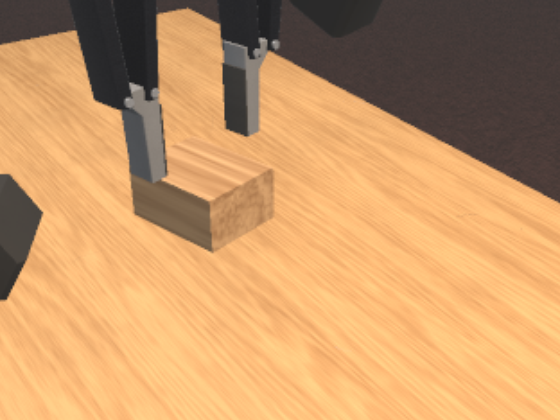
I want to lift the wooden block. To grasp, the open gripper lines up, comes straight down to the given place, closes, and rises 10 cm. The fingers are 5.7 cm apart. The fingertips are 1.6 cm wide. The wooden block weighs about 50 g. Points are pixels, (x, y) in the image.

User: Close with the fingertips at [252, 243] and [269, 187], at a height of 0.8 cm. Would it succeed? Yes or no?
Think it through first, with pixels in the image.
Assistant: Way in: clear.
The fingers overlap it by 2.2 cm from their tips.
They meet a corner or a slope.
That's too steep for friction to hold.
Answer: No
